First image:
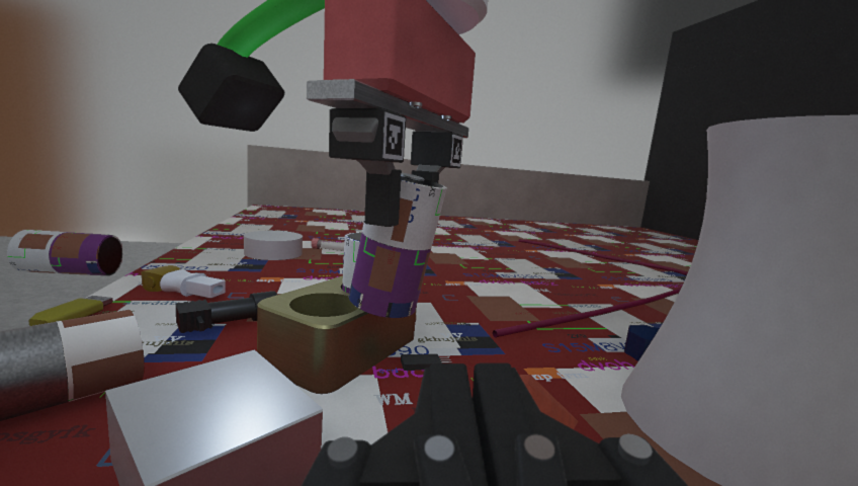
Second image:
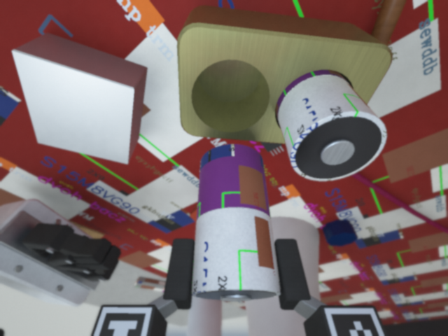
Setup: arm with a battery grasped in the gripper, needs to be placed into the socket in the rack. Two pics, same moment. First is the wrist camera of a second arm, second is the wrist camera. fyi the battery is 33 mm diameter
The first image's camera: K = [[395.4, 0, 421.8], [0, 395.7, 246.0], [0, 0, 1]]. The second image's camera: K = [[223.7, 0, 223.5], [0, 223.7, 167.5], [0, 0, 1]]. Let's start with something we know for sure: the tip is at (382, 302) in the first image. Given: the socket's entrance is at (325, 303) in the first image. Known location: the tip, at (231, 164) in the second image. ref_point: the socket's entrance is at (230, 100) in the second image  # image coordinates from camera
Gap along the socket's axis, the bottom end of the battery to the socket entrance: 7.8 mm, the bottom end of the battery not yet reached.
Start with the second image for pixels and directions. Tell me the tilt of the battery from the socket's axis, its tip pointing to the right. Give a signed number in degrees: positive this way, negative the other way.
0
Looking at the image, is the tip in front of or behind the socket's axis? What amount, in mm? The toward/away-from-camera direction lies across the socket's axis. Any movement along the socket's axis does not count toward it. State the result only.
32.7 mm behind
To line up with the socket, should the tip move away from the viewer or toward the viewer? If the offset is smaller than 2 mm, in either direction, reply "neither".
toward
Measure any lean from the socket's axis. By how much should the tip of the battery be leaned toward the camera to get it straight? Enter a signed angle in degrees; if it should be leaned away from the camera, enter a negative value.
-9°
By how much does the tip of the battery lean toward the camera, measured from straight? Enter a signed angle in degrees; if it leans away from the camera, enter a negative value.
9°
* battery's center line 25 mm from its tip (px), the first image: (393, 253)
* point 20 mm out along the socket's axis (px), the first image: (326, 266)
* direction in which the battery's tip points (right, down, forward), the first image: [-0.24, 0.94, 0.25]
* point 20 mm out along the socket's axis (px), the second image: (231, 125)
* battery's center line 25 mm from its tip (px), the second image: (233, 207)
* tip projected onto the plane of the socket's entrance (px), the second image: (231, 154)
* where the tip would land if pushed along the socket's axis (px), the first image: (381, 317)
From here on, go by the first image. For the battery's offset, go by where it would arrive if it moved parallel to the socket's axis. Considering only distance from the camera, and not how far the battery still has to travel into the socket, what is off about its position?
It is too close to the camera
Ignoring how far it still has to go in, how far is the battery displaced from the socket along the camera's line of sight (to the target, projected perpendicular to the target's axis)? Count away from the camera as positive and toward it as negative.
-16.6 mm
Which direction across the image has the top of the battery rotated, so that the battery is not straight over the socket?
Right
